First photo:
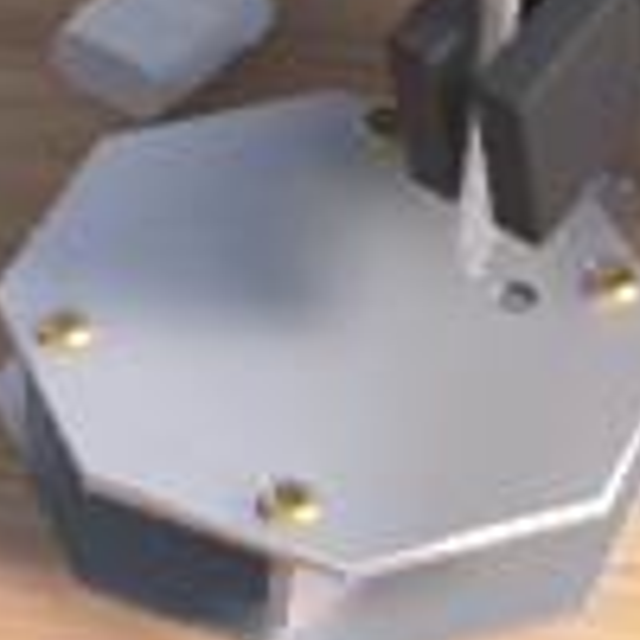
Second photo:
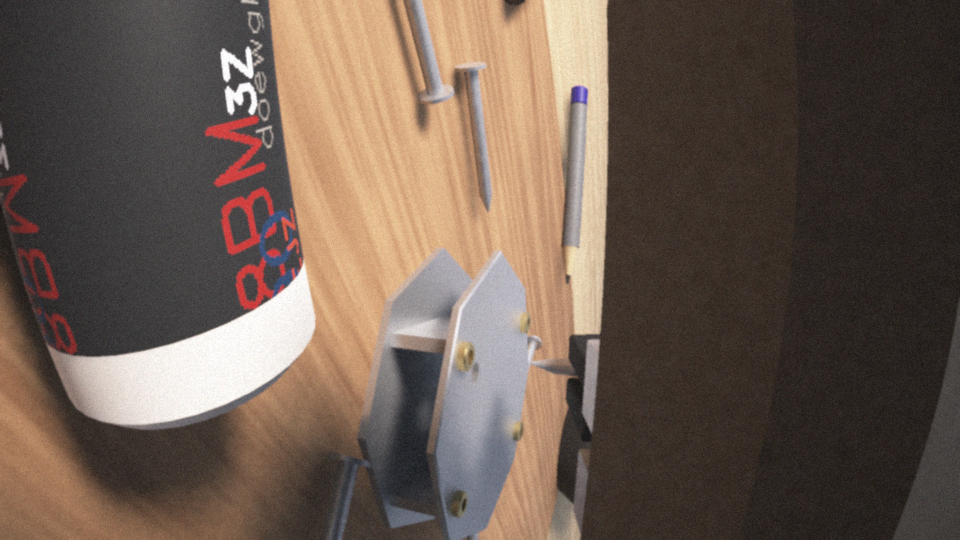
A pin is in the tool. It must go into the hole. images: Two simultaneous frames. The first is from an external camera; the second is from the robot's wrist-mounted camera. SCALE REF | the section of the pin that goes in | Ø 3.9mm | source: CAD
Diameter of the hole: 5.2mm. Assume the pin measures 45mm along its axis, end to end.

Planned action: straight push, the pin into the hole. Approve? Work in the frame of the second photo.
Not yet. Tilt the pin's back end 2 deg toward the viewer, pivoting on its tip. Shift the pin 4 mm toward the bottom of the picture and 10 mm toward the viewer. Then push it straight in.
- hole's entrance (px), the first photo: (515, 297)
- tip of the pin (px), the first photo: (471, 277)
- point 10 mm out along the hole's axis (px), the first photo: (526, 230)
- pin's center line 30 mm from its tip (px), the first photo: (492, 63)
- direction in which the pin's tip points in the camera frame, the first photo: [0.03, 0.77, 0.64]
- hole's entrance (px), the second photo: (475, 373)
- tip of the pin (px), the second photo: (531, 362)
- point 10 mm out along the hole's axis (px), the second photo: (518, 378)
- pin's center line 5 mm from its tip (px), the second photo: (551, 365)
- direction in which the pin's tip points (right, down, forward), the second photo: [-0.96, -0.09, 0.28]
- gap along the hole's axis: 10 mm
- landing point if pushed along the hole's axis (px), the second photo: (489, 358)
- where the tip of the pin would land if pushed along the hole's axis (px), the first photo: (461, 346)
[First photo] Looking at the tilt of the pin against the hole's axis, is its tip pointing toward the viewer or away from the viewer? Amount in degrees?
away, 1 deg
